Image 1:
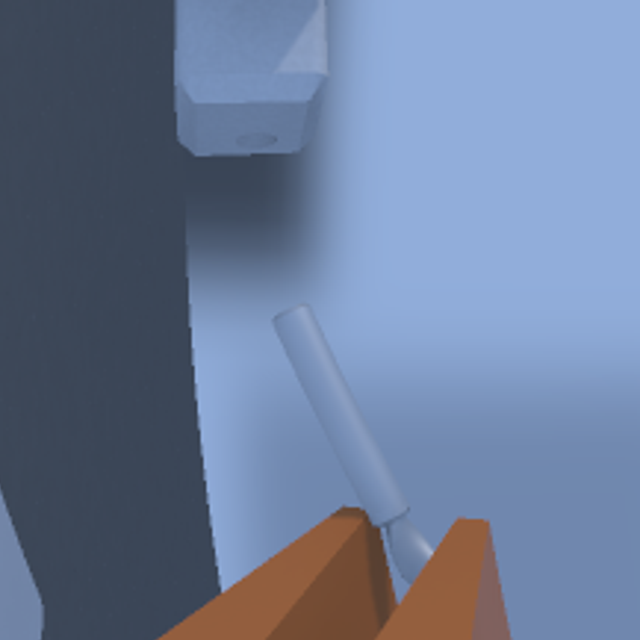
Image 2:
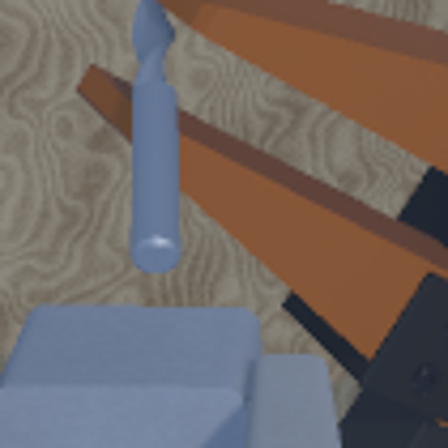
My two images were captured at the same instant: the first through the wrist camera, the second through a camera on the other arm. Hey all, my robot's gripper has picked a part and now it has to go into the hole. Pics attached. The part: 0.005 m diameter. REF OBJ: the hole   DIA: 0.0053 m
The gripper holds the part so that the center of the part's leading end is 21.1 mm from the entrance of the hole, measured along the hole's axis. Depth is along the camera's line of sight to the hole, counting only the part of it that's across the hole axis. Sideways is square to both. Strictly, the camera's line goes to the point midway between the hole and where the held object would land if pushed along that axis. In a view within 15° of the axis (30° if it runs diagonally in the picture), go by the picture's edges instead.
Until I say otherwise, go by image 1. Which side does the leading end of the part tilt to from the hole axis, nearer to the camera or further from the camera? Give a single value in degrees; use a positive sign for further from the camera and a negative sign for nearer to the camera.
-8
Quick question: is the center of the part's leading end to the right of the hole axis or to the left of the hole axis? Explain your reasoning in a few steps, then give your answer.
Leading end at (289, 309), hole at (256, 141)
Gap along the axis ≈ 21.1 mm
Pushed straight in, it lands at (275, 134)
Its miss has a component of 19.1 px to the right
Scale that way ≈ 8.04 px/mm
Offset = 19.1 / 8.04 = 2.4 mm
So: Right
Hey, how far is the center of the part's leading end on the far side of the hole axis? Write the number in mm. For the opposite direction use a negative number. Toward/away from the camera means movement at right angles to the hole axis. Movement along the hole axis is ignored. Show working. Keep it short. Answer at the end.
Image 1: leading end at (289, 309), hole at (256, 141)
Image 2: leading end at (155, 259), hole at (109, 373)
Let g be the gap along the axis, d the offset away from image 1's camera, and s the offset to the right in image 1
s ≈ 2.4 mm
In image 1 it looks 19.1 mm out along the axis: 0.93 g + 0.36 d = 19.1
In image 2 it looks 1.0 mm across the axis (right is positive): -0.97 d - 0.26 s = 1.0
Solving: g = 21.2 mm, d = -1.7 mm
So: -1.7
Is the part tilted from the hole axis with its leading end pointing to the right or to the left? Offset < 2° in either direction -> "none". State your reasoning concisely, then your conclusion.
Leading end at (289, 309)
30 mm back along its center line: (408, 547)
If it were straight, that would be at (329, 575)
The difference has a component of 85.2 px to the right
At about 8.65 px/mm, that's 85.2 / 8.65 = 9.8 mm
Its rear end leans asin(9.8 / 30) = 19° that way, so its leading end points to the left
So: Left
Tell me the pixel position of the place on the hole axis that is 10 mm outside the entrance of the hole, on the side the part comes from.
(261, 221)
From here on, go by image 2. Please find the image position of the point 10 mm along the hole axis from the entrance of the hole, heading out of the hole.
(124, 326)
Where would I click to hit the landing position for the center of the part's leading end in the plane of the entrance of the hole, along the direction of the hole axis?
(127, 351)
